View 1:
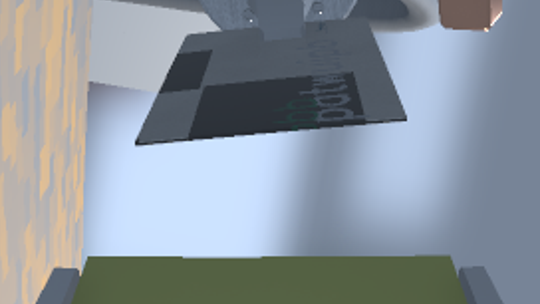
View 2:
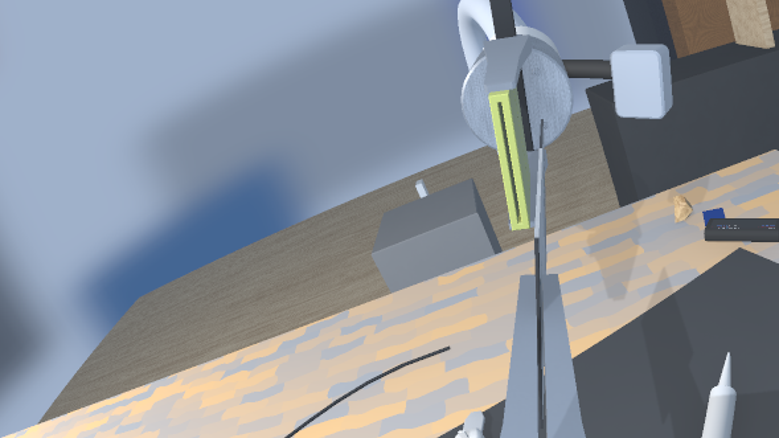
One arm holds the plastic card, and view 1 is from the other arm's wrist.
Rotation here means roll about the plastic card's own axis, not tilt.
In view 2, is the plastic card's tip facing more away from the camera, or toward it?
away
